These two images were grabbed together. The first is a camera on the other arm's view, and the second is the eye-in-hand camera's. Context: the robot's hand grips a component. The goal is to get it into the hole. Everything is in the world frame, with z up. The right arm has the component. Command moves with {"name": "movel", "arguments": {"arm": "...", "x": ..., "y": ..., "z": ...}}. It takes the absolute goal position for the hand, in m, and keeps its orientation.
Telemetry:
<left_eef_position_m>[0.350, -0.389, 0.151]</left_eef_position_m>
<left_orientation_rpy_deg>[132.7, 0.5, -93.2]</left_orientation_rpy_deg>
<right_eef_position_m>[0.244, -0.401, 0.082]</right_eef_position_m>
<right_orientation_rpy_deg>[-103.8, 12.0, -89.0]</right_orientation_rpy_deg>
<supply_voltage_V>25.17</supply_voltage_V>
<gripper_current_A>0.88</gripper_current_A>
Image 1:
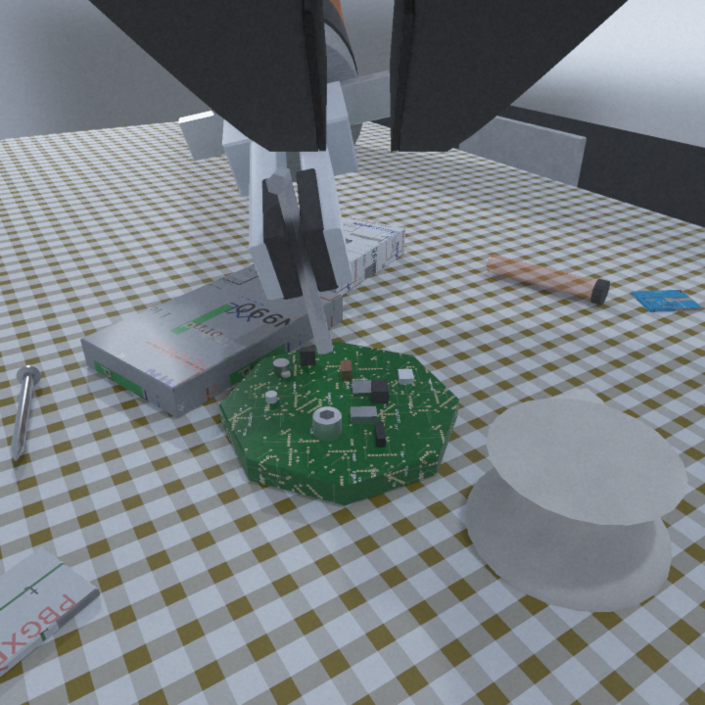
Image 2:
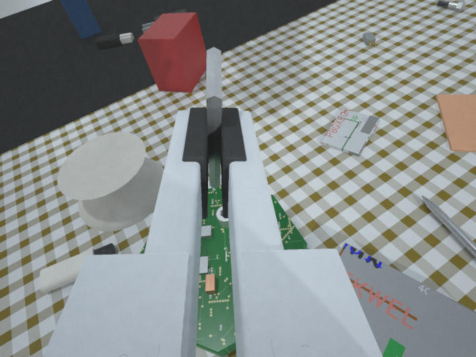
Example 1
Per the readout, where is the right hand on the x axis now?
0.244
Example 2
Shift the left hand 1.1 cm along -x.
{"name": "movel", "arguments": {"arm": "left", "x": 0.339, "y": -0.389, "z": 0.151}}
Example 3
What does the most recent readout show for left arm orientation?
[132.7, 0.5, -93.2]
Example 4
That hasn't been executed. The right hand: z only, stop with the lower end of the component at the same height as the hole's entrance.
{"name": "movel", "arguments": {"arm": "right", "x": 0.244, "y": -0.401, "z": 0.053}}
